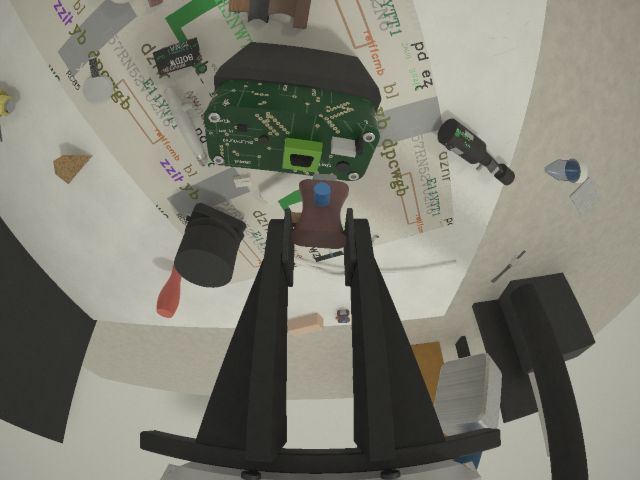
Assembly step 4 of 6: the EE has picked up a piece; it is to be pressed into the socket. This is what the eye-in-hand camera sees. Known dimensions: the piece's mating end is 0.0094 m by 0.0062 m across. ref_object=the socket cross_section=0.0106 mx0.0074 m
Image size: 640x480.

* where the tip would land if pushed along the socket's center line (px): (325, 154)
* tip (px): (324, 179)
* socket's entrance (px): (301, 160)
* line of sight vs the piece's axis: 47°

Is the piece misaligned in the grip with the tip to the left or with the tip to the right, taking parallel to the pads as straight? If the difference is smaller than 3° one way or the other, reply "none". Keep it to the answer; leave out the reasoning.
right

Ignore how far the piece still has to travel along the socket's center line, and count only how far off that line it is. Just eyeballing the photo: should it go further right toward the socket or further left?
It should go further left.

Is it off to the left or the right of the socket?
right
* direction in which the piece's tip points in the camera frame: [0.09, -0.85, 0.52]

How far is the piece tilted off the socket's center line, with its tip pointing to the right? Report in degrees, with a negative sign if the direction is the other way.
4

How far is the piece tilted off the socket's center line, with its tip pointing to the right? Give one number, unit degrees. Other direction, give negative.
4
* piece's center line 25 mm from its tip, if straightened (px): (323, 232)

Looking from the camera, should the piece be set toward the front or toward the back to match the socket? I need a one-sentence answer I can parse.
It should be set toward the back.

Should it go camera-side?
No.
